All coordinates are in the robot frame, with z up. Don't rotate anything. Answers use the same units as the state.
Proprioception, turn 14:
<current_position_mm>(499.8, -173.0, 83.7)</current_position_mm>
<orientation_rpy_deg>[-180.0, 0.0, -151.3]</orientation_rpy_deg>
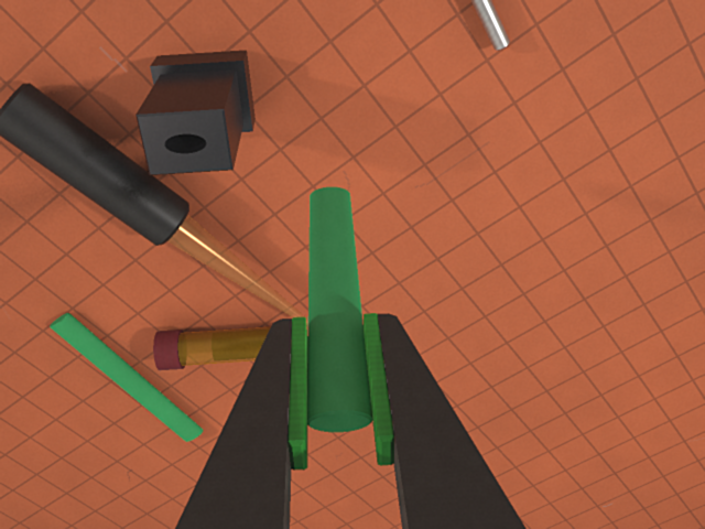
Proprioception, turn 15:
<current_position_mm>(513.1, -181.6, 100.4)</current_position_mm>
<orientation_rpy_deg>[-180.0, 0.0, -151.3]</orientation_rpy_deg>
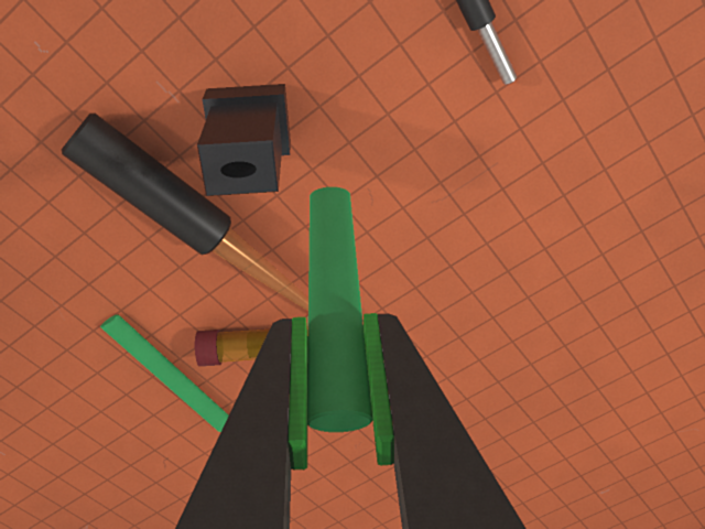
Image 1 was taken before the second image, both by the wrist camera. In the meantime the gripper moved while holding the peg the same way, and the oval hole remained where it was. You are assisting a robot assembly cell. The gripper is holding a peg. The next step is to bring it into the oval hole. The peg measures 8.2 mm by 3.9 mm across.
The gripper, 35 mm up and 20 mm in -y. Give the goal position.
(513.1, -201.6, 135.4)
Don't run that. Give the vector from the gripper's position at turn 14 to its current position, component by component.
(13.3, -8.6, 16.7)
